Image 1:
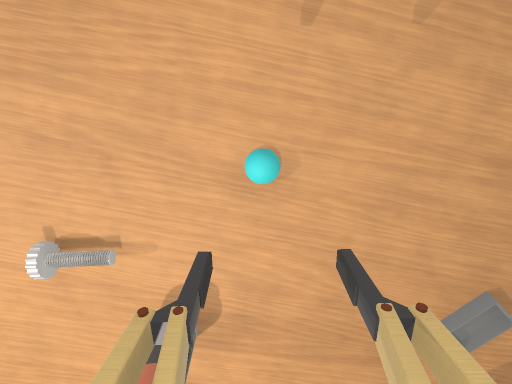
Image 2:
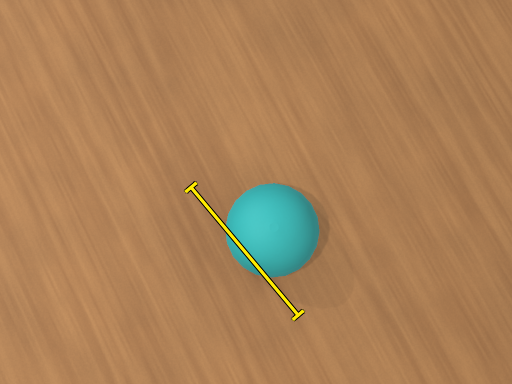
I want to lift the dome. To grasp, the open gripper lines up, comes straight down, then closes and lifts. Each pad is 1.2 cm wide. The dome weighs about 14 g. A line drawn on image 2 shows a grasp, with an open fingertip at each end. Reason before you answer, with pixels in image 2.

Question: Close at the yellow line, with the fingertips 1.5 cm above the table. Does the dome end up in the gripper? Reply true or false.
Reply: Open fingertips: [191, 187] and [298, 315]
Way in: clear.
The fingers overlap it by 0.5 cm from their tips.
They meet a corner or a slope.
That's too steep for friction to hold.
Answer: false
